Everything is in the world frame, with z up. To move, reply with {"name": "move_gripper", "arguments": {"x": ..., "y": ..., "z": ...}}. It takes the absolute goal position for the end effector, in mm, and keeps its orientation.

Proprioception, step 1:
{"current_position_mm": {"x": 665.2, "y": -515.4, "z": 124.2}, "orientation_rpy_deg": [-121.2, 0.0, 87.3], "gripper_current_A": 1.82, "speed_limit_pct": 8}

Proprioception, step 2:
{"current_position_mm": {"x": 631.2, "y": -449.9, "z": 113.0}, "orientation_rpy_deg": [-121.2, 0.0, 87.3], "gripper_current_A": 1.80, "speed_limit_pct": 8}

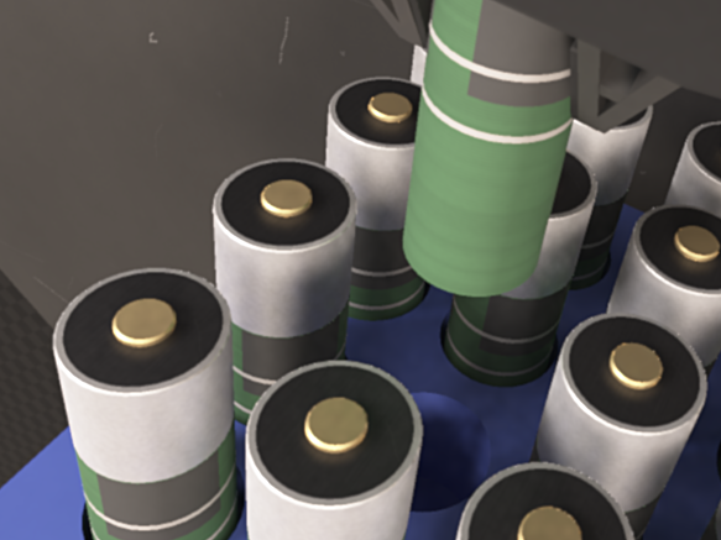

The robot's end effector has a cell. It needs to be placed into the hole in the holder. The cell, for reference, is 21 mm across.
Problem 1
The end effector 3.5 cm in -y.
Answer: {"name": "move_gripper", "arguments": {"x": 631.2, "y": -484.9, "z": 113.0}}
